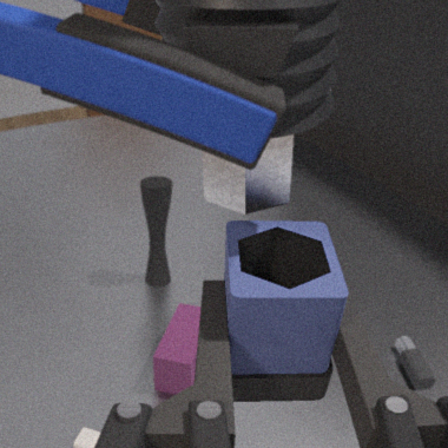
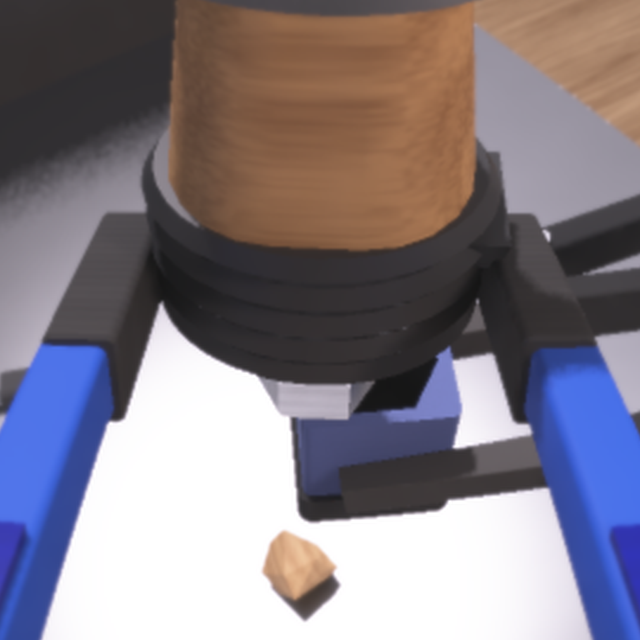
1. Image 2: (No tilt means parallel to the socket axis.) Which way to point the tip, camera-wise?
Toward the camera.

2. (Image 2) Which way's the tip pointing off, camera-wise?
Away from the camera.

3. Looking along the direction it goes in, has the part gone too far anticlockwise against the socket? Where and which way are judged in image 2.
No

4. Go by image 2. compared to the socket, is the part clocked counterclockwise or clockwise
clockwise

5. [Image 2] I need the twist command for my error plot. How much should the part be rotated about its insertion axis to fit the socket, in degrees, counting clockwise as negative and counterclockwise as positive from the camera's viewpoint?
7°

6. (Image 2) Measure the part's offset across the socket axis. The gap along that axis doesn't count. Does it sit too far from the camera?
No.

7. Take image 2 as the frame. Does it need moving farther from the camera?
Yes.

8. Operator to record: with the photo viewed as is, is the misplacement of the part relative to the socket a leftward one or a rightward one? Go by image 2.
Leftward

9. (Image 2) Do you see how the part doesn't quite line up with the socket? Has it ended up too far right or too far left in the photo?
It's ended up too far left.

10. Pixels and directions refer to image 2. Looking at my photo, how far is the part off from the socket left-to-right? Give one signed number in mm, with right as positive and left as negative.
-11 mm
